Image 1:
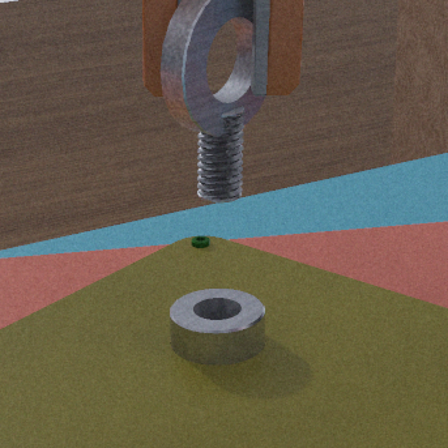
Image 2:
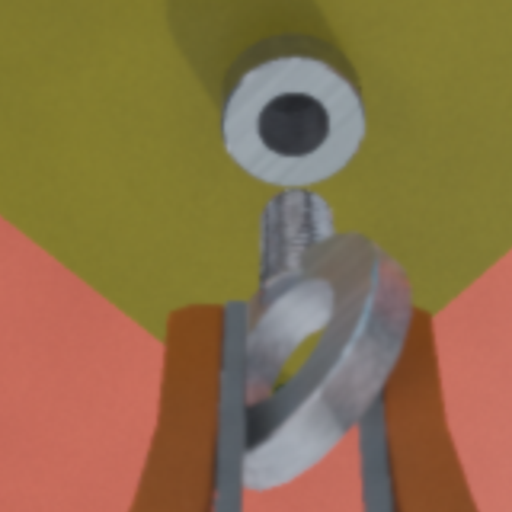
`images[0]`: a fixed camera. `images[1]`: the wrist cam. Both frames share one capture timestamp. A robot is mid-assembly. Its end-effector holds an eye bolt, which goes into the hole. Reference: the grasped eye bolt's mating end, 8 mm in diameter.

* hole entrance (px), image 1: (217, 308)
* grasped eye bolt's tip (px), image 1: (219, 195)
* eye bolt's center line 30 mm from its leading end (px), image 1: (223, 23)
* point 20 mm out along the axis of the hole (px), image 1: (214, 208)
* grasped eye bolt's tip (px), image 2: (296, 218)
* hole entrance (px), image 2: (293, 124)
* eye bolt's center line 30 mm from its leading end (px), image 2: (300, 393)
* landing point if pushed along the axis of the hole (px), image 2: (287, 114)
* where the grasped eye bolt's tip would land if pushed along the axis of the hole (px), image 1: (222, 311)

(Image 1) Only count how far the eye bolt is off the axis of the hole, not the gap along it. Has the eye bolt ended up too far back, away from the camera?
No

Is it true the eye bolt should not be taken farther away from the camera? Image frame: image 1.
No

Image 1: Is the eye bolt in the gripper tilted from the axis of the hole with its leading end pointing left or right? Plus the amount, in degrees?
left, 2°

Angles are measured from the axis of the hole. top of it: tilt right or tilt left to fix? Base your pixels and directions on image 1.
left

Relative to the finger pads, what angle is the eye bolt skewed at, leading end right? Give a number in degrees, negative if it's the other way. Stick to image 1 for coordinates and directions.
0
